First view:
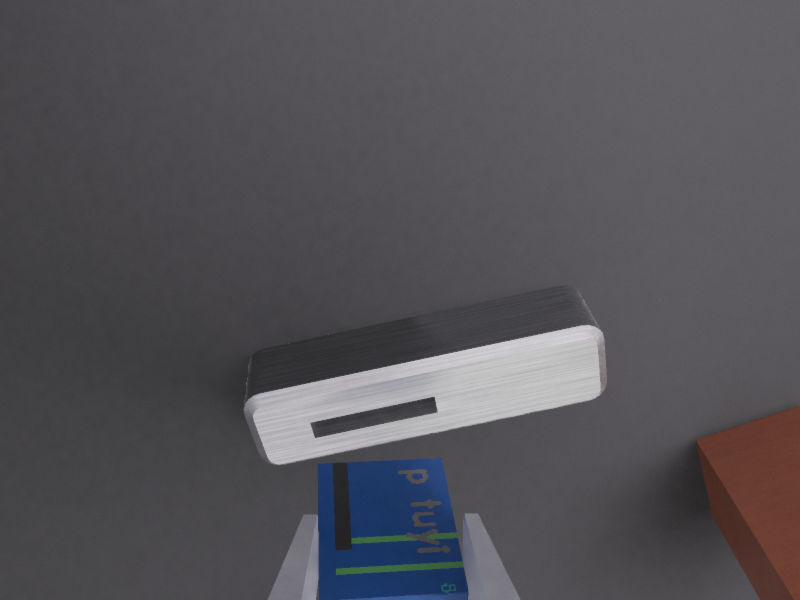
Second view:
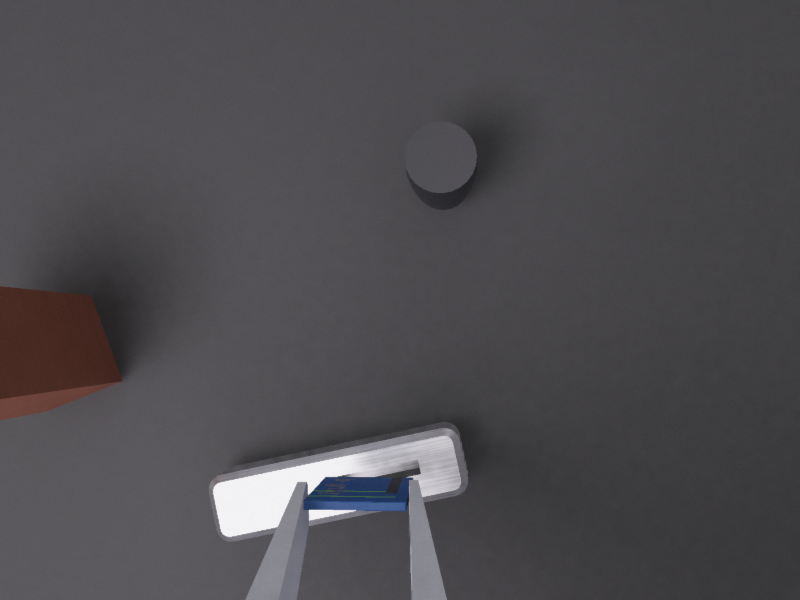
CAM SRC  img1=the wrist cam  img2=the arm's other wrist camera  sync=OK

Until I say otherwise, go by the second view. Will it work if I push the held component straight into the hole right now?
Not yet. Turn the held component 12° anticlockwise, as seen from its tail end. Shift the held component 1.0 mm toward the bottom of the picture. Then slide it straight in.
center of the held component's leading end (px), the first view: (379, 464)
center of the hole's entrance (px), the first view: (374, 417)
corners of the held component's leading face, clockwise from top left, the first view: (317, 462), (441, 457), (441, 465), (317, 471)
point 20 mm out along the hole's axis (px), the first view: (381, 486)
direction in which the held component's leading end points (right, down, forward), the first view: [-0.09, -0.51, 0.85]
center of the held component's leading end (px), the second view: (369, 480)
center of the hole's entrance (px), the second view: (375, 476)
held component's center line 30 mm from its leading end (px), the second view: (355, 504)
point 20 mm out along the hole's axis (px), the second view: (367, 489)
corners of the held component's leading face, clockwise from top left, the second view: (325, 476), (413, 477), (413, 485), (325, 484)
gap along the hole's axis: 13.0 mm
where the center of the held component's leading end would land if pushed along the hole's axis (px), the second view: (374, 472)
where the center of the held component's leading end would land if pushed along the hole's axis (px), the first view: (375, 421)
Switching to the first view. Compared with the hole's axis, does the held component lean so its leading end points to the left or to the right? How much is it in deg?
0°
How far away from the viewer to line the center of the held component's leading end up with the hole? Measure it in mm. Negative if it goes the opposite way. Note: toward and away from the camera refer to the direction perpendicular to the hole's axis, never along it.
-1.0
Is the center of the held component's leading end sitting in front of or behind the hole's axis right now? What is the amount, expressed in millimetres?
behind, 1.0 mm
